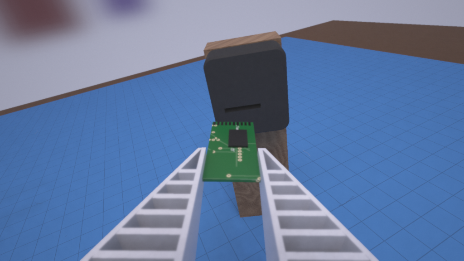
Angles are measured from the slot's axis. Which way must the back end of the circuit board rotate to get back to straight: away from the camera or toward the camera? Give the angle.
Away from the camera, 2°

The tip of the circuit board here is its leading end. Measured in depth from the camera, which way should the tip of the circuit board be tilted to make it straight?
Toward the camera

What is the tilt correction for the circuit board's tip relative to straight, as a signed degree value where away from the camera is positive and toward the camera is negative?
-2°

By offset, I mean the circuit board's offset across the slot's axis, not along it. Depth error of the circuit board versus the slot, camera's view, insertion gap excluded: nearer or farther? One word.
nearer

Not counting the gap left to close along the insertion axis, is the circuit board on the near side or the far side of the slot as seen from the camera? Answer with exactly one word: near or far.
near

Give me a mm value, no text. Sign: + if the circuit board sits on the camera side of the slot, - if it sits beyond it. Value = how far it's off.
2.9

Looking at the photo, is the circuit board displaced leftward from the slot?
Yes

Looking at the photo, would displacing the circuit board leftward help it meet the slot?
No

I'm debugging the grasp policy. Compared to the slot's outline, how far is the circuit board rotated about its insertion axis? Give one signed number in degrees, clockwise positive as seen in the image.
10°
